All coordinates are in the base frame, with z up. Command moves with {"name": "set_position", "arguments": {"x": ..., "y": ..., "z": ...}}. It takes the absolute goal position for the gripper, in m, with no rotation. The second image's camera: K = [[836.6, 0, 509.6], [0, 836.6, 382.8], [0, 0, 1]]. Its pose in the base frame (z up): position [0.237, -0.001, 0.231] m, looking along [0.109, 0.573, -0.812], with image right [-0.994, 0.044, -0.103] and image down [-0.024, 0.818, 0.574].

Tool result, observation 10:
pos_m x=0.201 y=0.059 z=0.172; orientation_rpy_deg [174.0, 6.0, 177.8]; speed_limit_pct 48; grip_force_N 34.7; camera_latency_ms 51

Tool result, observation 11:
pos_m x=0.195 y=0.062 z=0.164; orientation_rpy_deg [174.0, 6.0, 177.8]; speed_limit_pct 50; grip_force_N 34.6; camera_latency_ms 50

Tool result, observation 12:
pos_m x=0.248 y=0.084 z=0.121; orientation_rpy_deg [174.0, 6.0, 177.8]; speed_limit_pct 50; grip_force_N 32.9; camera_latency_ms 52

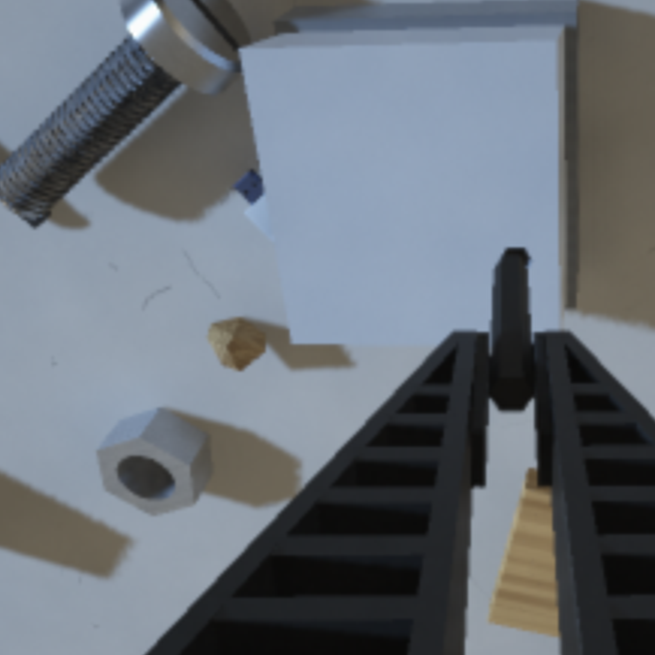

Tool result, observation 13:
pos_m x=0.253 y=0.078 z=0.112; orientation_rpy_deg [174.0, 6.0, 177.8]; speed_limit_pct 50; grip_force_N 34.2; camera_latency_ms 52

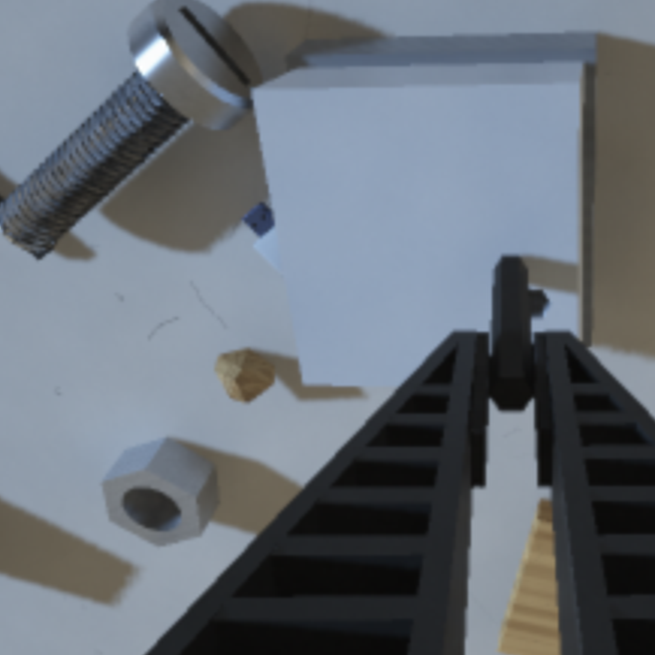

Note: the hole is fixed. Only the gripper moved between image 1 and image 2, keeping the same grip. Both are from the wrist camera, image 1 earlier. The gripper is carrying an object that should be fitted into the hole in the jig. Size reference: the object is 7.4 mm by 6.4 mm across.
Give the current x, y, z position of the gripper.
x=0.253 y=0.078 z=0.112
